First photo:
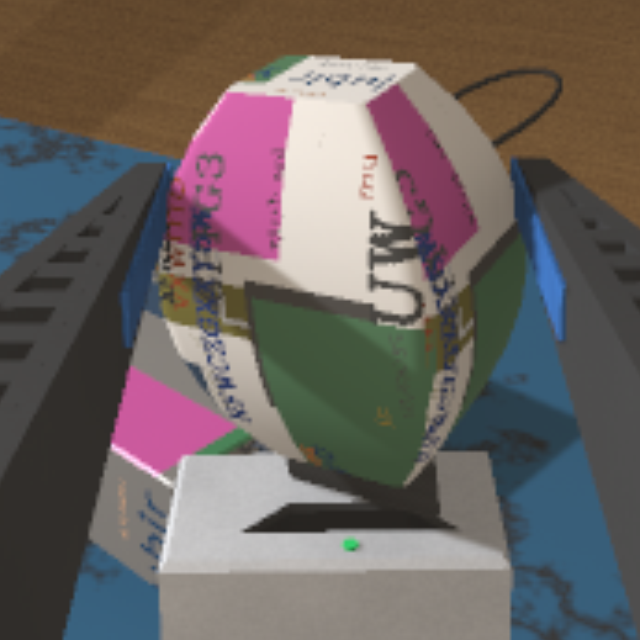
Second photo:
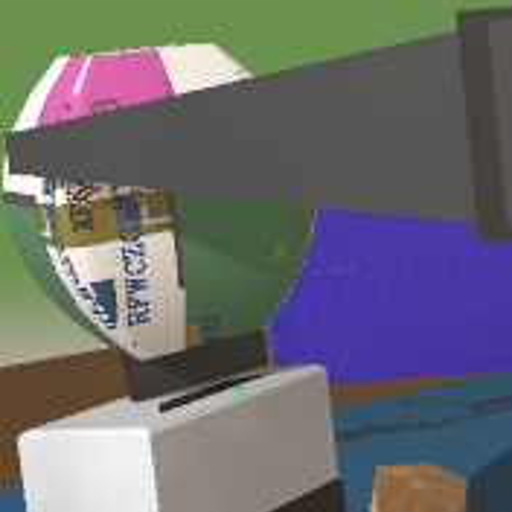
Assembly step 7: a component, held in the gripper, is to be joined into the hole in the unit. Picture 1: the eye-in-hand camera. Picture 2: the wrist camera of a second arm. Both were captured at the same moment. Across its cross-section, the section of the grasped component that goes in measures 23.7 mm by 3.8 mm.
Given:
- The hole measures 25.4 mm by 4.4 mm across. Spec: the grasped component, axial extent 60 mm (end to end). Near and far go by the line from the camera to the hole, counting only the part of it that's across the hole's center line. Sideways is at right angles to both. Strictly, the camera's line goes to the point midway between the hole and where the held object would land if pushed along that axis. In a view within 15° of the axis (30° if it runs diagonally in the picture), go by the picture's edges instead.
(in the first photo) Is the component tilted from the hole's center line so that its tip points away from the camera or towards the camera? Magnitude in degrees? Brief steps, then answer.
Tip at (368, 490)
50 mm back along its center line: (330, 150)
If it were straight, that would be at (364, 147)
The difference has a component of 1.0 px towards the camera
At about 2.82 px/mm, that's 1.0 / 2.82 = 0.4 mm
Its rear end leans asin(0.4 / 50) = 0° that way
Answer: 0°
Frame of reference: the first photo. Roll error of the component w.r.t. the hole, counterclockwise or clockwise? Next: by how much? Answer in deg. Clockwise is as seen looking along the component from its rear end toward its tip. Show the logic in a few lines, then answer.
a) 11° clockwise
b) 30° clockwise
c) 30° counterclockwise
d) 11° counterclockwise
Across its tip, its midline runs from (302, 472) to (439, 510)
Matched to the hole, that would run from (291, 497) to (446, 483)
So it's rolled about 30° clockwise
Answer: b
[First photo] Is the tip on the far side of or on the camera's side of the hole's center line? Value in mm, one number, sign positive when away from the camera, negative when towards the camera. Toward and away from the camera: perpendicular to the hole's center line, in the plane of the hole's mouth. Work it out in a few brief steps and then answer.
The first photo: tip at (368, 490), hole at (349, 516)
The second photo: tip at (198, 382), hole at (207, 391)
Let g be the gap along the axis, d the offset away from the first photo's camera, and s the offset to the right in the first photo
s ≈ 2.7 mm
In the first photo it looks 3.2 mm out along the axis: 0.8 g + 0.6 d - 0.01 s = 3.2
In the second photo it looks -1.3 mm across the axis (right is positive): -0.76 d + 0.65 s = -1.3
Solving: g = 1.0 mm, d = 4.0 mm
Answer: 4.0
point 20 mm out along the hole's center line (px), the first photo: (347, 382)
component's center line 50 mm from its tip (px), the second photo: (148, 107)
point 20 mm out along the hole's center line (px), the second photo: (194, 280)
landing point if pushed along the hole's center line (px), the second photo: (198, 388)
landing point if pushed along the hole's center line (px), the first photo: (369, 497)
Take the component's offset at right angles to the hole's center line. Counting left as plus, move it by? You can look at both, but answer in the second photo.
-1.3 mm
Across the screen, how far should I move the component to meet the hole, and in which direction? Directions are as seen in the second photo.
1.3 mm to the right
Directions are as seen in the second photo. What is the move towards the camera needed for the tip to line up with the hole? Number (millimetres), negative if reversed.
4.6
